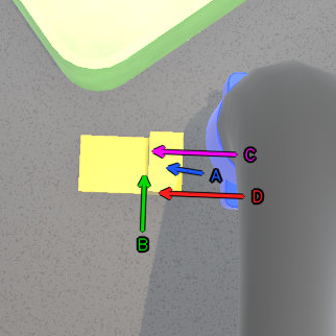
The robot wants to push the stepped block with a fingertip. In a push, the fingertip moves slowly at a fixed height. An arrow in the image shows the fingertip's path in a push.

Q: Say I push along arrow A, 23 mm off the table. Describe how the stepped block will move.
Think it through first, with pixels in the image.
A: The push goes from [201, 173] to [169, 167].
In the image, it goes mostly left.
The center of mass is at [145, 164].
The push's line passes through the center of mass.
Pushing left, through the center of mass, slides it with almost no turn.
Answer: It slides along with almost no turn.
